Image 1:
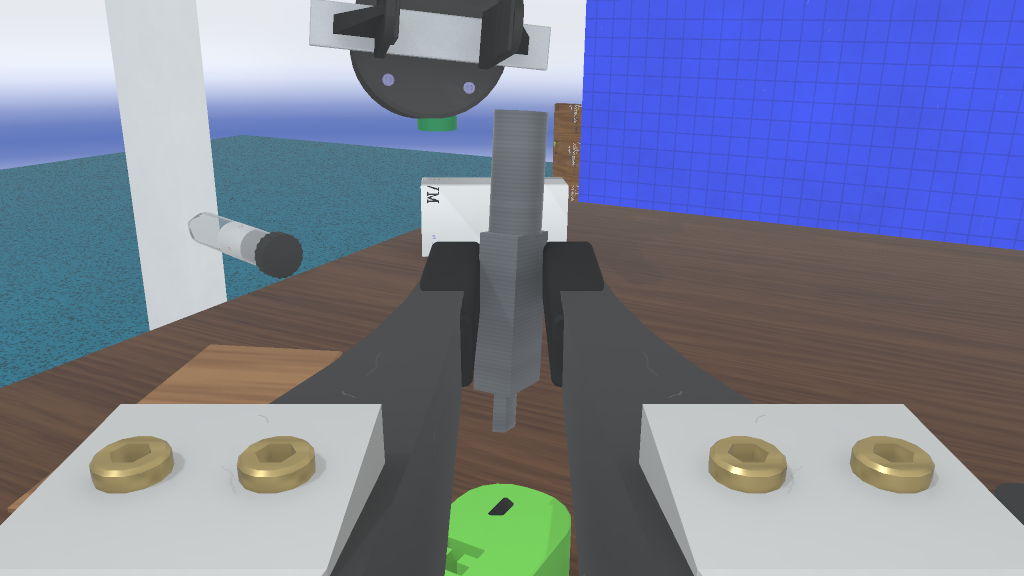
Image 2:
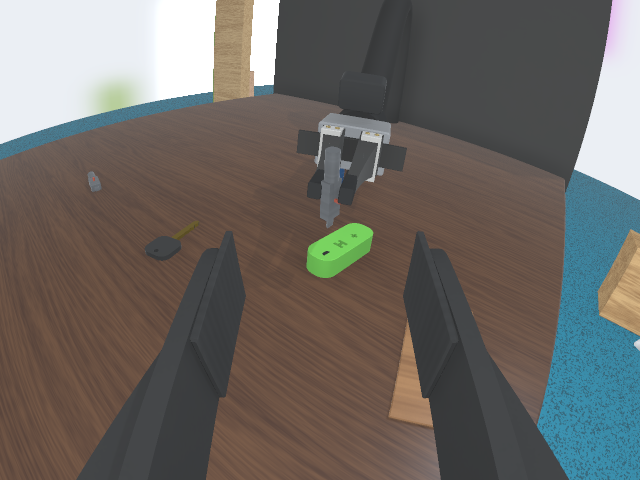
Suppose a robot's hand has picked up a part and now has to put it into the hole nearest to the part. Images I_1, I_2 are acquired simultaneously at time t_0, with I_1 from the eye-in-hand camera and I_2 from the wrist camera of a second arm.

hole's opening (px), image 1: x=502, y=507
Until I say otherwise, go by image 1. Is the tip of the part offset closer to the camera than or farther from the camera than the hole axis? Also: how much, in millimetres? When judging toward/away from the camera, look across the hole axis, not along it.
4.1 mm closer
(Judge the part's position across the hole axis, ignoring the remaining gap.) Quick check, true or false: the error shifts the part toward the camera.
True
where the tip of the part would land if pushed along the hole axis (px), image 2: x=326, y=249
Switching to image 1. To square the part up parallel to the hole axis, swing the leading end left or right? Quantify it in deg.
2.1° right
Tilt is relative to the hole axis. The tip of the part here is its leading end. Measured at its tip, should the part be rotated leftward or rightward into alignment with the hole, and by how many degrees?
Rightward, 2.1°
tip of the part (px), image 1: x=505, y=428
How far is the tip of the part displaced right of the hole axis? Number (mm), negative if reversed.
0.3
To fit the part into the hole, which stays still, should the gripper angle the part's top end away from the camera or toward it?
Angle the top end 7.3 degrees toward the camera.
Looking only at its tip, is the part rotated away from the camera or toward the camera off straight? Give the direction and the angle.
Toward the camera, 7.3°
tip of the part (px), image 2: x=329, y=225
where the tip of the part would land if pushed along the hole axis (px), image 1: x=503, y=520
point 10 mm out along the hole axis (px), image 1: x=502, y=461
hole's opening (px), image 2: x=325, y=252
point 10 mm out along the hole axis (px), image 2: x=327, y=240
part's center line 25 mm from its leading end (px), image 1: x=512, y=292
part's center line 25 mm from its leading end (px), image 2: x=330, y=194
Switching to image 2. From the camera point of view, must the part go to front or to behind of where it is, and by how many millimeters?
To front, 4.1 mm
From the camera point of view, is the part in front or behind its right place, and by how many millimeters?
Behind, 4.1 mm
